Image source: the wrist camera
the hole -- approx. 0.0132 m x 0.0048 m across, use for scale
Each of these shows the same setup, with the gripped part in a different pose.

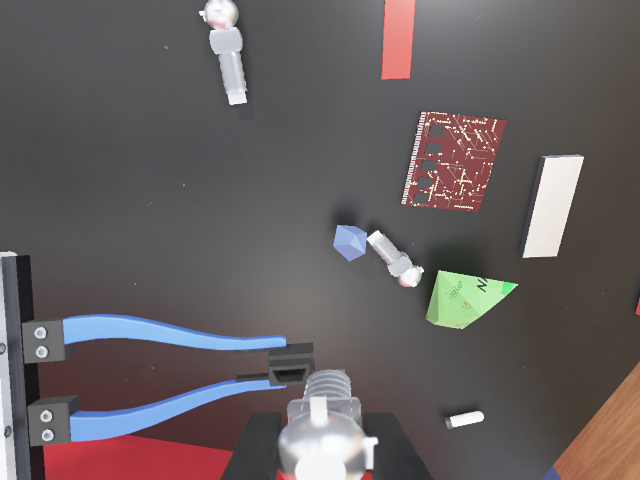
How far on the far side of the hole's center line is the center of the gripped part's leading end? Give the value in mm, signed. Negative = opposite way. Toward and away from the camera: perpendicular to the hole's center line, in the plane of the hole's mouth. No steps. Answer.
-0.9

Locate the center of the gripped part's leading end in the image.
[329, 375]

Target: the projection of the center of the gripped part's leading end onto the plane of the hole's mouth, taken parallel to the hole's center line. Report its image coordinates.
[328, 374]

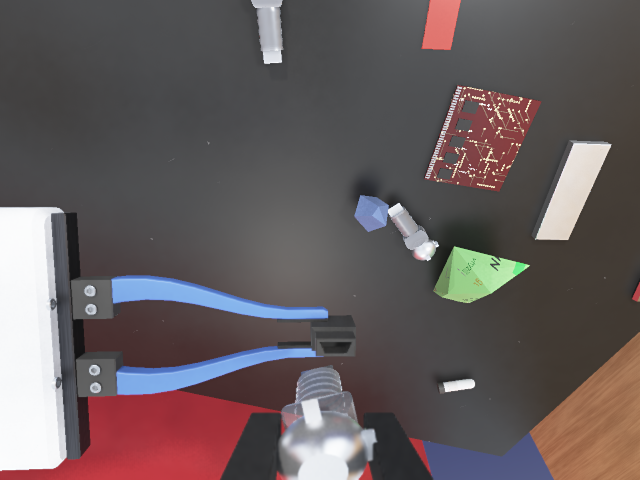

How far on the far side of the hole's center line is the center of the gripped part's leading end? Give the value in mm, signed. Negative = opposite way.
5.6

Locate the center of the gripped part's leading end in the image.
[318, 373]

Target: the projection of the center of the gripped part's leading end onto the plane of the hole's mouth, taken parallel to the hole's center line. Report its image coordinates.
[317, 364]

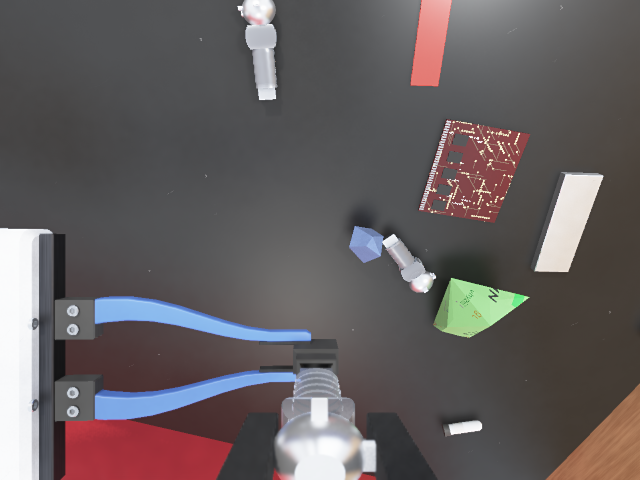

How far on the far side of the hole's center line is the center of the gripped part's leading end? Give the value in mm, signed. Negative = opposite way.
0.0

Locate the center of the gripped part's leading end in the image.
[316, 373]

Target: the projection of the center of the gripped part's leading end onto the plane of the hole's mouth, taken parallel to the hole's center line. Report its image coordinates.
[316, 369]

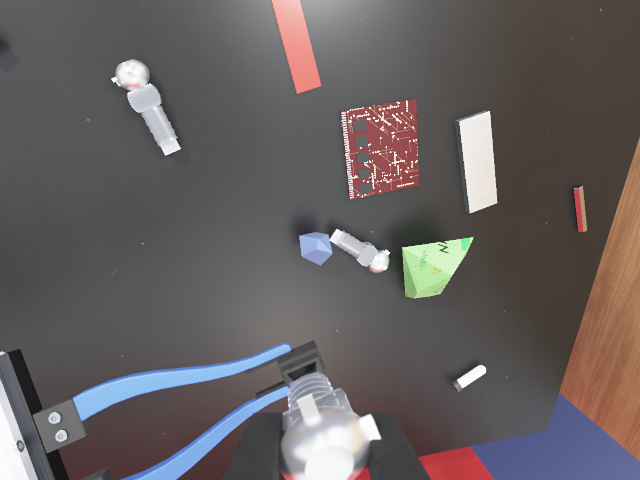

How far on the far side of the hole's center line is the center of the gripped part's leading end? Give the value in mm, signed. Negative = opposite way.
-0.1

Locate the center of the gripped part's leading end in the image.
[306, 381]

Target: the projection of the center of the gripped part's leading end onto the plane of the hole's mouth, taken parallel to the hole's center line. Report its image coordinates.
[304, 372]

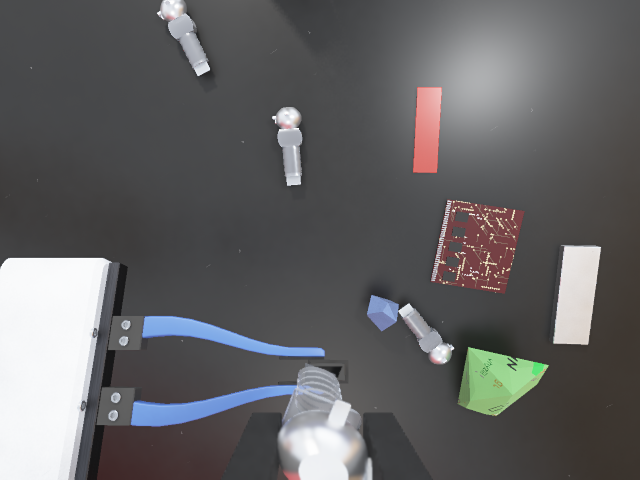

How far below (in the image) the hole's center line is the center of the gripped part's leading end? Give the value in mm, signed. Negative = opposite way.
-0.1

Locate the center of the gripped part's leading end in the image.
[318, 373]

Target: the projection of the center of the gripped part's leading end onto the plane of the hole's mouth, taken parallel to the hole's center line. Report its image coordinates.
[321, 371]
